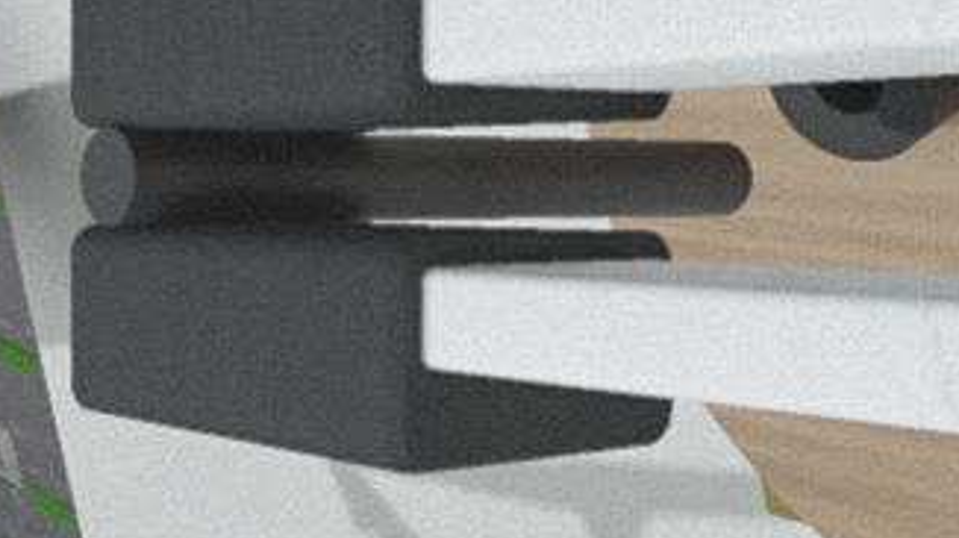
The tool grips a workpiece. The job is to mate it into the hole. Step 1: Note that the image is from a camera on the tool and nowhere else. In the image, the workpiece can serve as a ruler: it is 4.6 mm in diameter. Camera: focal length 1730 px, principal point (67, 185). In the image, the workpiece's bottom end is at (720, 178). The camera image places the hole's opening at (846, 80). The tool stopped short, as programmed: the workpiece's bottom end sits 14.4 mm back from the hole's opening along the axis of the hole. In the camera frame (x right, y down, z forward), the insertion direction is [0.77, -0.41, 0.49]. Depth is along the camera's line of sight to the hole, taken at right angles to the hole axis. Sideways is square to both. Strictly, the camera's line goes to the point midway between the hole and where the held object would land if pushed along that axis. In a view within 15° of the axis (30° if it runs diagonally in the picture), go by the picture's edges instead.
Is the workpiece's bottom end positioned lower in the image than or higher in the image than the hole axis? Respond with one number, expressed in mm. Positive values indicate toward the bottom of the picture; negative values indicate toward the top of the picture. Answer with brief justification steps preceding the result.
Leading end at (720, 178), hole at (846, 80)
Gap along the axis ≈ 14.4 mm
Pushed straight in, it lands at (849, 89)
Its miss has a component of 8.7 px toward the bottom of the picture
Scale that way ≈ 15.75 px/mm
Offset = 8.7 / 15.75 = 0.6 mm
Answer: 0.6
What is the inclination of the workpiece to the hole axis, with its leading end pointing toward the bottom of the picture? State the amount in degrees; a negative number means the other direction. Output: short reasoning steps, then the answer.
Leading end at (720, 178)
30 mm back along its center line: (348, 177)
If it were straight, that would be at (385, 409)
The difference has a component of 208.5 px toward the top of the picture
At about 19.39 px/mm, that's 208.5 / 19.39 = 10.8 mm
Its rear end leans asin(10.8 / 30) = 21° that way, so its leading end points toward the bottom of the picture
Answer: 21
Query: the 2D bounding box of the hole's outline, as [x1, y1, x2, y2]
[811, 46, 882, 115]
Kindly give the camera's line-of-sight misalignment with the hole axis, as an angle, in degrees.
38
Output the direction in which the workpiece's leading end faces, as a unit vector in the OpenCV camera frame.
[0.84, 0.00, 0.54]
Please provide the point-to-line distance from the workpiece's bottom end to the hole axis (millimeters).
0.6
